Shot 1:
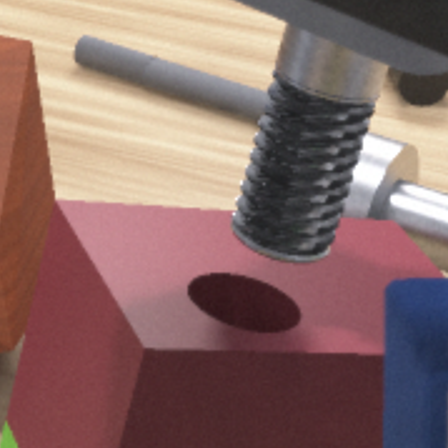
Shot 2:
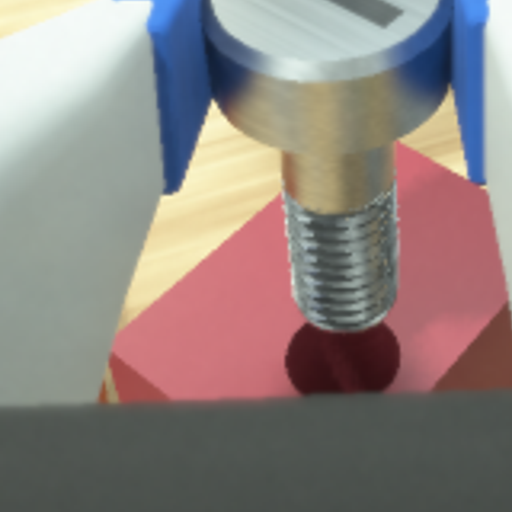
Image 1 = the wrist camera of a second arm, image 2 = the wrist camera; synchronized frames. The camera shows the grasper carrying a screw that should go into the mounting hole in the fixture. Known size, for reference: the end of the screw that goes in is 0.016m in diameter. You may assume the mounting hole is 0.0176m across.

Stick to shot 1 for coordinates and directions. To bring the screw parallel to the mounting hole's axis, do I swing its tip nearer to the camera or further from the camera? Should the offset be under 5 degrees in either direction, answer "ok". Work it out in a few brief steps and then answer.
Tip at (279, 239)
30 mm back along its center line: (335, 52)
If it were straight, that would be at (335, 52)
The difference has a component of 0.0 px further from the camera
At about 2.19 px/mm, that's 0.0 / 2.19 = 0.0 mm
Its back end leans asin(0.0 / 30) = 0° that way
Final answer: ok

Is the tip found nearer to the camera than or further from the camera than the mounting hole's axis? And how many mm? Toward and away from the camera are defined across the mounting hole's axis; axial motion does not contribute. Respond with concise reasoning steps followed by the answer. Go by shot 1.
Shot 1: tip at (279, 239), mounting hole at (244, 302)
Shot 2: tip at (346, 292), mounting hole at (343, 356)
Let g be the gap along the axis, d the offset away from shot 1's camera, and s the offset to the right in shot 1
s ≈ 2.4 mm
In shot 1 it looks 10.3 mm out along the axis: 0.9 g + 0.44 d = 10.3
In shot 2 it looks 9.2 mm out along the axis: 0.58 g + 0.78 d + 0.23 s = 9.2
Solving: g = 9.5 mm, d = 4.0 mm
Final answer: 4.0 mm further
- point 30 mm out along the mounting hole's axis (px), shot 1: (298, 118)
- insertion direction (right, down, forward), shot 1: [-0.25, 0.84, 0.48]
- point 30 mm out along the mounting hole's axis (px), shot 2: (333, 224)
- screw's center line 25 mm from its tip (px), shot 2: (338, 176)
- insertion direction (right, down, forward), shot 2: [0.01, 0.79, 0.62]
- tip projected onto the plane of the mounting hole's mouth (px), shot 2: (348, 331)
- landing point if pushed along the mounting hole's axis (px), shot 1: (263, 295)
